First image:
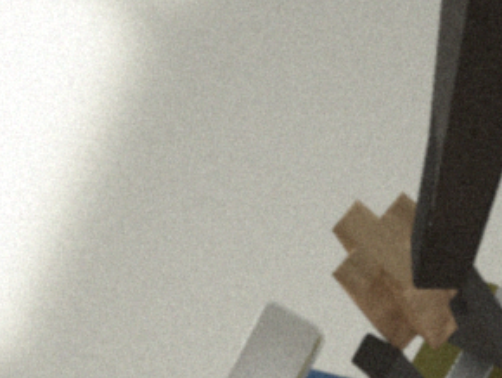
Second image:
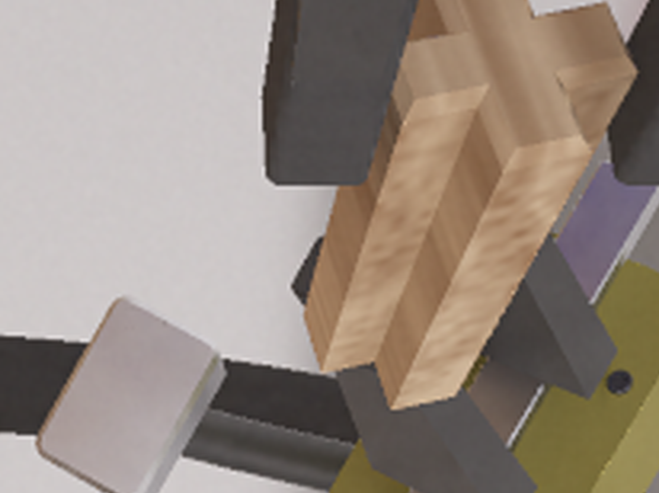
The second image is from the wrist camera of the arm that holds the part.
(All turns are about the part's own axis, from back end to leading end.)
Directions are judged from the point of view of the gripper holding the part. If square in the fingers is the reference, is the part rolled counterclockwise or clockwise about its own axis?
counterclockwise

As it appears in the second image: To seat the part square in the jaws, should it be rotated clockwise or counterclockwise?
clockwise

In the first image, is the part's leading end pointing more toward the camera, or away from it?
toward
